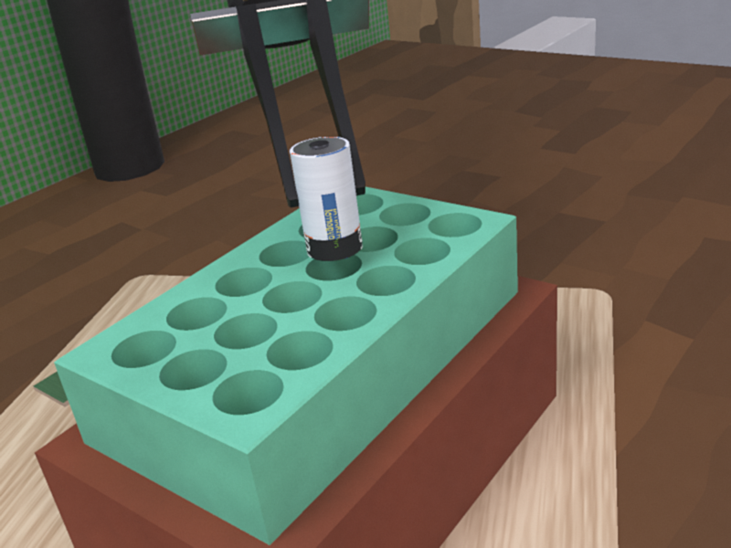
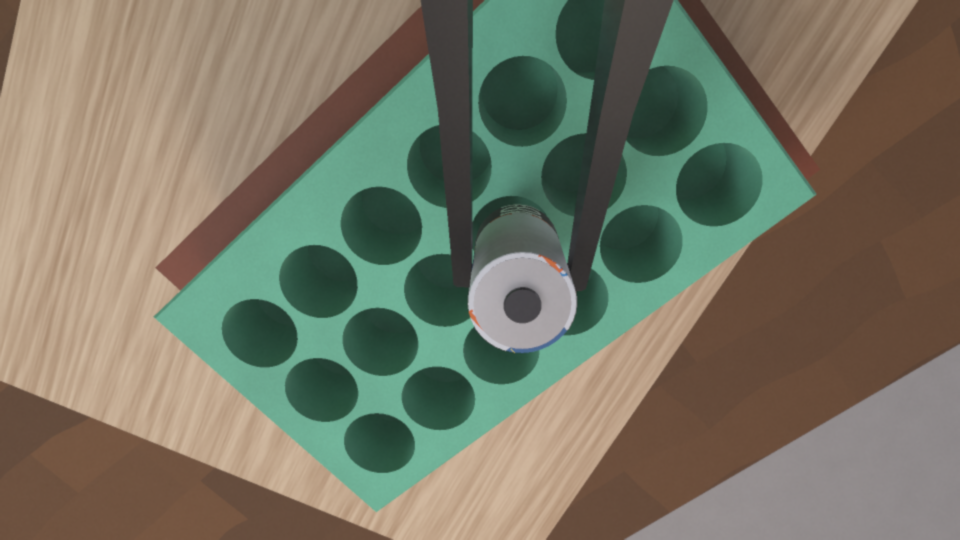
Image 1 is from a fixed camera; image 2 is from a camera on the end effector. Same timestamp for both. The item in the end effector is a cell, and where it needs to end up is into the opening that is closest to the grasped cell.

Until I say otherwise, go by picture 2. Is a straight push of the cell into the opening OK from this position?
Not yet. Swing the cell's back end 2° away from the camera, pivoting on its tip. Shift the cell 1.7 mm left. Then push it straight in.
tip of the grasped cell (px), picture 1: (334, 248)
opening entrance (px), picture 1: (333, 266)
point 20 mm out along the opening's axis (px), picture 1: (328, 228)
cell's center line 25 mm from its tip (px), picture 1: (327, 199)
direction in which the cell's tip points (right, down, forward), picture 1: [0.12, 0.88, 0.47]
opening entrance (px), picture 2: (511, 235)
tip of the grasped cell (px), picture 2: (516, 244)
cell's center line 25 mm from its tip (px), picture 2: (519, 270)
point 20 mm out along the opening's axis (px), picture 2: (512, 256)
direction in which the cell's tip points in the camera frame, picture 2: [0.03, -0.32, 0.95]
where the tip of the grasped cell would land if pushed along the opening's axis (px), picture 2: (516, 236)
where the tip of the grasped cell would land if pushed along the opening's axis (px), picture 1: (337, 265)
